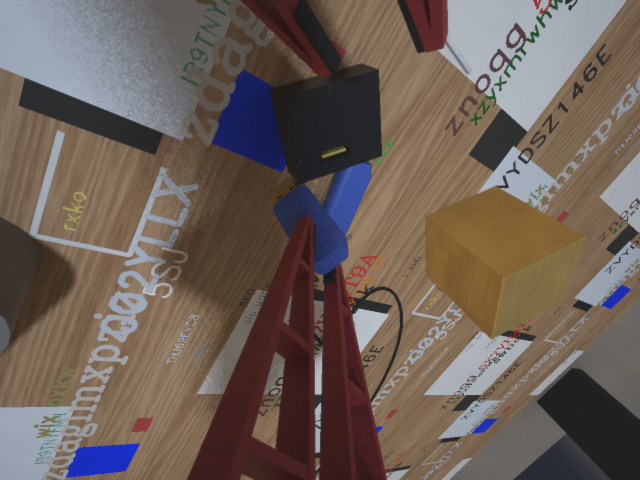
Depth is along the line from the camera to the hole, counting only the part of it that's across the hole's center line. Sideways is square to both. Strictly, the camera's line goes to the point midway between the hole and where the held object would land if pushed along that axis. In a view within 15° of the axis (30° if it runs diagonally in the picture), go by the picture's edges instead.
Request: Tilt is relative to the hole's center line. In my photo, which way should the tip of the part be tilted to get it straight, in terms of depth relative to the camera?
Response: Away from the camera
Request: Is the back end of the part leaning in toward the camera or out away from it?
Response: away
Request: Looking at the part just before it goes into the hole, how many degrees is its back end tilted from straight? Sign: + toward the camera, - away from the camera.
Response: -2.7°
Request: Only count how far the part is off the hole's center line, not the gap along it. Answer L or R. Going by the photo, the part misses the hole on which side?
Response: L
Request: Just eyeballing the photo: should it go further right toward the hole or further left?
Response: It should go further right.
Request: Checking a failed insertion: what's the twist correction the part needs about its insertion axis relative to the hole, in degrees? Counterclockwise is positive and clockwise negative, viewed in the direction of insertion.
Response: -22.3°
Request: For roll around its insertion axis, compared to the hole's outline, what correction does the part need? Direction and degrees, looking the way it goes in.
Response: Clockwise 22.3°
